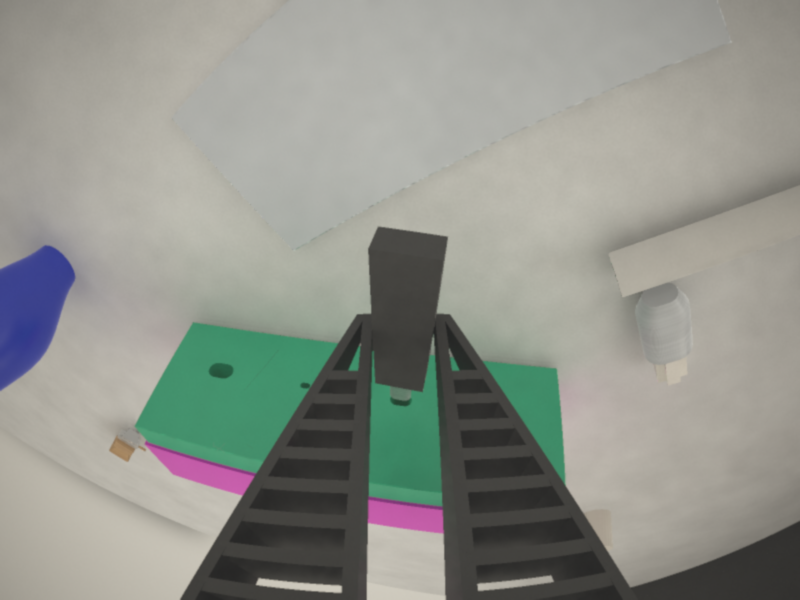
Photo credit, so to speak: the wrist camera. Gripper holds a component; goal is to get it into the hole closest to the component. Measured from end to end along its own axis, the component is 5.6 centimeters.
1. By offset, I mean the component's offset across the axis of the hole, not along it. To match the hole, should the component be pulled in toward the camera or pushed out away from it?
Pushed out

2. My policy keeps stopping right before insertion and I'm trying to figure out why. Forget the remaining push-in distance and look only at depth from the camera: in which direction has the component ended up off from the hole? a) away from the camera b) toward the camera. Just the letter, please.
b

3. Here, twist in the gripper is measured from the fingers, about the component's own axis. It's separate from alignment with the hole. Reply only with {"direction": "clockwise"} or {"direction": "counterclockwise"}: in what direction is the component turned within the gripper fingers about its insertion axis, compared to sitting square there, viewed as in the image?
{"direction": "clockwise"}

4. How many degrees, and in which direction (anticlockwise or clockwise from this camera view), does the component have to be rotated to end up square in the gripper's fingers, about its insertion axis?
12°, anticlockwise

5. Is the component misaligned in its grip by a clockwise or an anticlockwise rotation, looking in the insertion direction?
Clockwise
